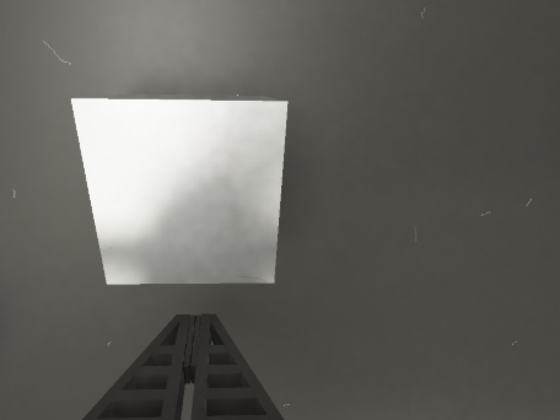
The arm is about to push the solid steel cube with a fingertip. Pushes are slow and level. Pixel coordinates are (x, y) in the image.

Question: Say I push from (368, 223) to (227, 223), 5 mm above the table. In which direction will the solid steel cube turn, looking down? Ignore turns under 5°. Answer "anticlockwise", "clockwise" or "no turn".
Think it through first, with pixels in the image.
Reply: In the image, it goes mostly left.
The center of mass is at (194, 179). Projected to the push's height, it's at (198, 166).
The push's line passes below the center of mass.
Pushing left, below the center of mass, turns it clockwise.
Answer: clockwise
